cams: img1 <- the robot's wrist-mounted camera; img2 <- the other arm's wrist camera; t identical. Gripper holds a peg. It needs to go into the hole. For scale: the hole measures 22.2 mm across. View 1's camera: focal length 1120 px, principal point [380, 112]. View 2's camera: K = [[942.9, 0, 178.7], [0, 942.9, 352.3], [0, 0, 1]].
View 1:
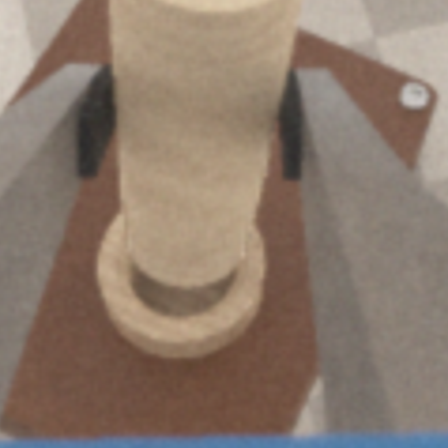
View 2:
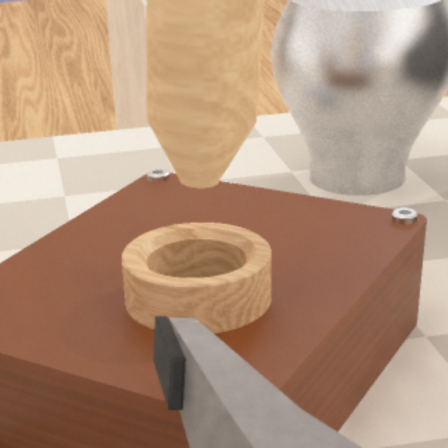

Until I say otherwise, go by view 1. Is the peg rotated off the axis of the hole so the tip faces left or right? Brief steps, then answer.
Tip at [186, 252]
50 mm back along its center line: [195, 134]
If it were straight, that would be at [172, 130]
The difference has a component of 22.6 px right
At about 7.01 px/mm, that's 22.6 / 7.01 = 3.2 mm
Its upper end leans asin(3.2 / 50) = 4° that way, so its tip points left
Final answer: left
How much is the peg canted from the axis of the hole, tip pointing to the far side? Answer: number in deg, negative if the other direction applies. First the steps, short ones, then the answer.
If it were straight, the peg would be seen about 21° from end-on
It's seen about 20° from end-on
Its upper end leans 21 - 20 = 1° to the near side, so its tip points to the far side
Final answer: 1
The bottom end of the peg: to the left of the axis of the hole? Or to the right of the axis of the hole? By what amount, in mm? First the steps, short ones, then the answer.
Tip at [186, 252], hole at [182, 261]
Gap along the axis ≈ 18.2 mm
Pushed straight in, it lands at [189, 285]
Its miss has a component of 5.0 px right
Scale that way ≈ 5.11 px/mm
Offset = 5.0 / 5.11 = 1.0 mm
Final answer: right, 1.0 mm
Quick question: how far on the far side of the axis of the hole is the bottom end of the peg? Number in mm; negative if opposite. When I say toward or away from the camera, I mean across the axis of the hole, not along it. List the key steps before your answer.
View 1: tip at [186, 252], hole at [182, 261]
View 2: tip at [199, 180], hole at [196, 251]
Let g be the gap along the axis, d the offset away from view 1's camera, and s the offset to the right in view 1
s ≈ 1.0 mm
In view 1 it looks 1.4 mm out along the axis: 0.35 g + 0.94 d - 0.01 s = 1.4
In view 2 it looks 14.4 mm out along the axis: 0.91 g + 0.42 d + 0.03 s = 14.4
Solving: g = 18.2 mm, d = -5.3 mm
Final answer: -5.3
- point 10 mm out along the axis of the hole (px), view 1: [179, 243]
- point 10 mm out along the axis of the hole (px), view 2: [194, 209]
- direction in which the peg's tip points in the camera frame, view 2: [-0.02, 0.85, 0.53]
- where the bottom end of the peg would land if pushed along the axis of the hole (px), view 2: [202, 261]
